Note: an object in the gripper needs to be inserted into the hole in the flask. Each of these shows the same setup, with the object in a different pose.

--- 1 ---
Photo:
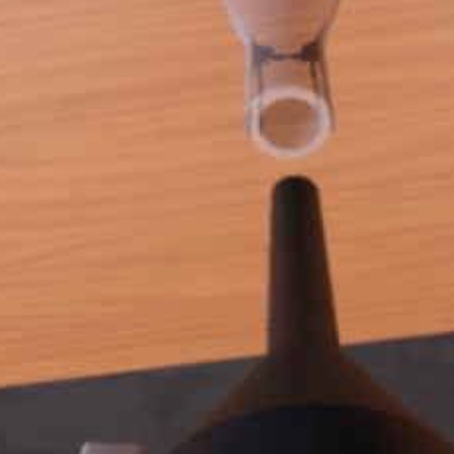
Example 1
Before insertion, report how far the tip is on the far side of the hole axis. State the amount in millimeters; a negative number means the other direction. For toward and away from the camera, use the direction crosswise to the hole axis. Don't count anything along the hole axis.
-1
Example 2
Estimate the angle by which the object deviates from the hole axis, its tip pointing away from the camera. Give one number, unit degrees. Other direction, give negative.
0
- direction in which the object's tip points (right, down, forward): [0.01, -0.49, 0.87]

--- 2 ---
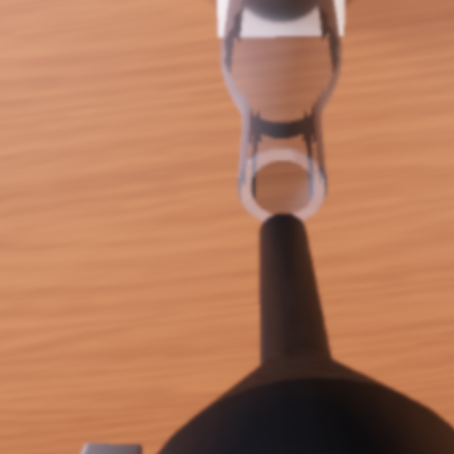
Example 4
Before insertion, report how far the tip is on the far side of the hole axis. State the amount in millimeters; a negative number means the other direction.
0
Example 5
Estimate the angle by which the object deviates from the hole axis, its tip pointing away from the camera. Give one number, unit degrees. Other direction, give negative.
+2
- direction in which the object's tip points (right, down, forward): [-0.03, -0.36, 0.93]
